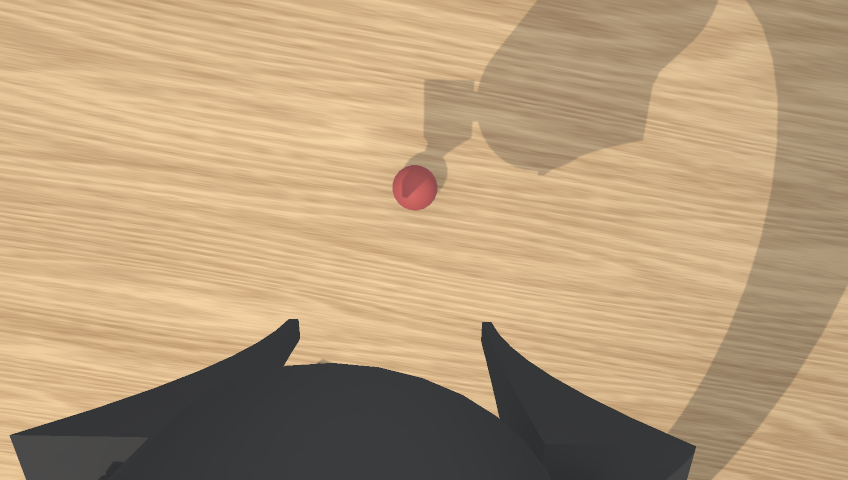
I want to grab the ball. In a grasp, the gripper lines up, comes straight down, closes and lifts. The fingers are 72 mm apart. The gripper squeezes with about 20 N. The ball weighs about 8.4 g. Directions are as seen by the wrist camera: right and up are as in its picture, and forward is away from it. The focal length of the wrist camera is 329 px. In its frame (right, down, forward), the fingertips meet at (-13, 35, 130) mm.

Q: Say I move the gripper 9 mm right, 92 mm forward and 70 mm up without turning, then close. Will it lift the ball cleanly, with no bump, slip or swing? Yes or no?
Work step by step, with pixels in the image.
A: Open fingertips: (363, 188) and (470, 190)
Their height above the table: 13 mm
Way in: clear.
The fingers overlap it by 17 mm from their tips.
Width at the pads: 29 mm
Once gripped, the pads press on it head-on.
Weight: about 8.4 g
Center of mass: (414, 187), 1 mm horizontally from the middle of where it's gripped
The pads can hold that.
Answer: Yes

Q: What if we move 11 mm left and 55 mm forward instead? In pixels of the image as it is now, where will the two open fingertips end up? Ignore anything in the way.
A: (316, 302) and (444, 304)

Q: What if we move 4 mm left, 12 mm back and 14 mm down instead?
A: (275, 375) and (476, 378)

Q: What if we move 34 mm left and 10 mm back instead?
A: (194, 335) and (392, 338)

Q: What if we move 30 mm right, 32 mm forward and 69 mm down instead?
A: (384, 450) and (530, 453)
